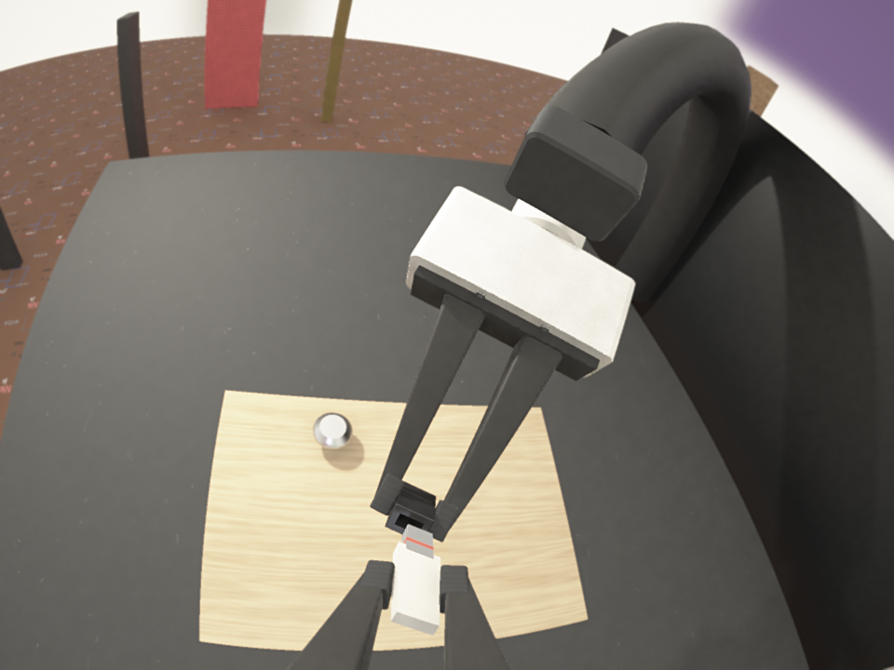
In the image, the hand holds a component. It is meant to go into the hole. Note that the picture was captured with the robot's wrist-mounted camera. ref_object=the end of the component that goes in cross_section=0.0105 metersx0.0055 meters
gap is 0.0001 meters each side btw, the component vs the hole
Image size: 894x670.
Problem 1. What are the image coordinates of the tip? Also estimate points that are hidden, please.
(417, 534)

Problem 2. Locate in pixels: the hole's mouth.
(409, 524)

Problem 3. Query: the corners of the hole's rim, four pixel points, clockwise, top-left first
(400, 513), (424, 523), (418, 534), (394, 524)

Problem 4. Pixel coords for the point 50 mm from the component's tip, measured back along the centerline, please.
(415, 609)

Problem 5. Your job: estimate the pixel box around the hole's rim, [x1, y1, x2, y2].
[394, 513, 424, 534]

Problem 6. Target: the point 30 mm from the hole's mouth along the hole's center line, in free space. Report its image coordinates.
(401, 558)

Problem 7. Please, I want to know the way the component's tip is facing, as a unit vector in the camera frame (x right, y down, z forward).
[-0.05, -0.01, 1.00]

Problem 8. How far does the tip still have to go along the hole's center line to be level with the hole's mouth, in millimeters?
8.2 mm

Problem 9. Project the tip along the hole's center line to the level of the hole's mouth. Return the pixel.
(418, 525)

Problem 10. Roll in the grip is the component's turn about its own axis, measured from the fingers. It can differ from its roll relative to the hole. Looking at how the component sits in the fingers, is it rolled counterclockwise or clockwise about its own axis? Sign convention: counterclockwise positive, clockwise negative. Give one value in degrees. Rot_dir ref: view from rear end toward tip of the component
-22

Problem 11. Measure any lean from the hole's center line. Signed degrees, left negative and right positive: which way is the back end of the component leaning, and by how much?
+3°

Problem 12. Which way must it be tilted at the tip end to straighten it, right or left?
right

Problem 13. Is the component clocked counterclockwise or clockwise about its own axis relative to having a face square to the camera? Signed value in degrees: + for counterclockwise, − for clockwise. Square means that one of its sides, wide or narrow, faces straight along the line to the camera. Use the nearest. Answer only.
-22

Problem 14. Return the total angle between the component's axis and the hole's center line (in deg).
3°
